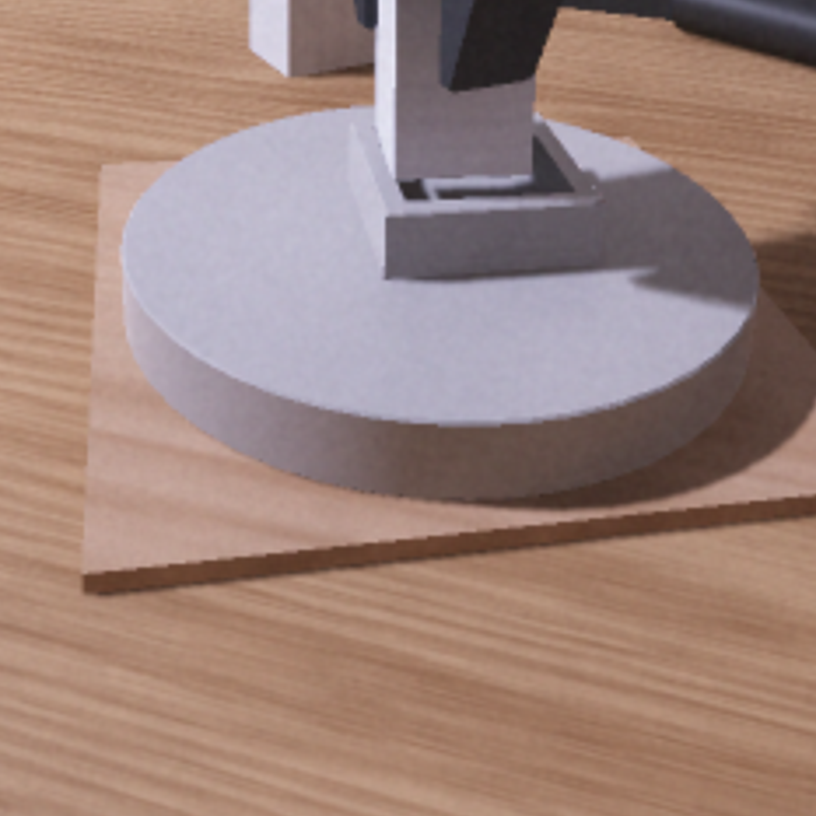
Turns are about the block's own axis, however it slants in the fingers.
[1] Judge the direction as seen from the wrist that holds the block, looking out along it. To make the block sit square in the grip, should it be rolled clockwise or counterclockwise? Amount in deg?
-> Counterclockwise, 18.4 deg
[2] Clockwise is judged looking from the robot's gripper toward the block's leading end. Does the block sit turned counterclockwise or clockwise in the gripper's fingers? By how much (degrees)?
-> Clockwise, 18.4 deg
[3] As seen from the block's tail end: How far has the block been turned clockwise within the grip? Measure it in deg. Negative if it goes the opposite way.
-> 18.4
